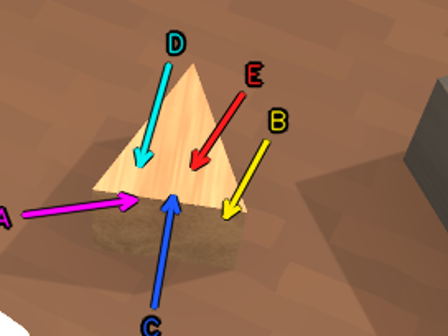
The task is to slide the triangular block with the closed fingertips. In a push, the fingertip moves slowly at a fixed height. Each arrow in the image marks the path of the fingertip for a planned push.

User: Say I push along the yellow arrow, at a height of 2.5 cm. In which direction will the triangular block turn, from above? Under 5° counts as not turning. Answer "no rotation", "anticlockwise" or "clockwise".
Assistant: clockwise
